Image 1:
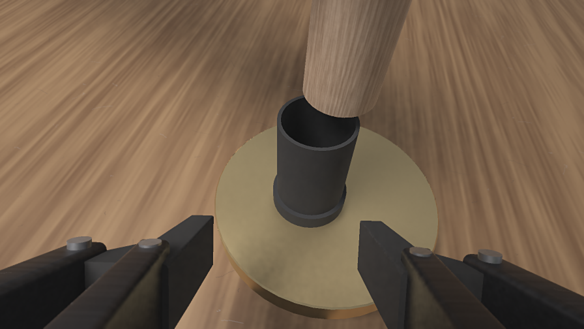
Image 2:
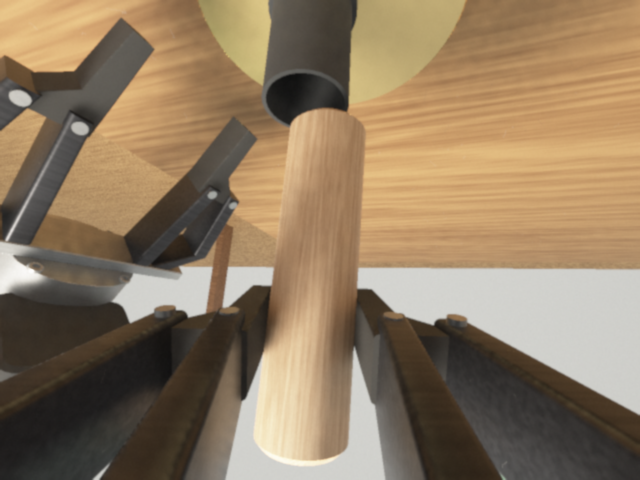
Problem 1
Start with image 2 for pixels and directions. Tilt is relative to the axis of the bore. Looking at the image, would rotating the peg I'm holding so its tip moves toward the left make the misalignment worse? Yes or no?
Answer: No
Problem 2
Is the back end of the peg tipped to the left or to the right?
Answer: left
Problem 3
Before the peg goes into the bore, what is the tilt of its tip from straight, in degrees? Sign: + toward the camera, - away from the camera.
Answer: +3°
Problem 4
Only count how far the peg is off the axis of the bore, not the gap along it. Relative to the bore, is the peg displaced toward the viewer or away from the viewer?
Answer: Away from the viewer
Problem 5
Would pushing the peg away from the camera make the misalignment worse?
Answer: Yes
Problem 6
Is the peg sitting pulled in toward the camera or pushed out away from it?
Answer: Pushed out away from the camera, 3 mm.
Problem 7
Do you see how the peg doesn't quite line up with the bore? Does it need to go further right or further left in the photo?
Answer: It needs to go further left.
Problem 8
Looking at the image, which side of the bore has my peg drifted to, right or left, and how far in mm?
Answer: Right, 9 mm
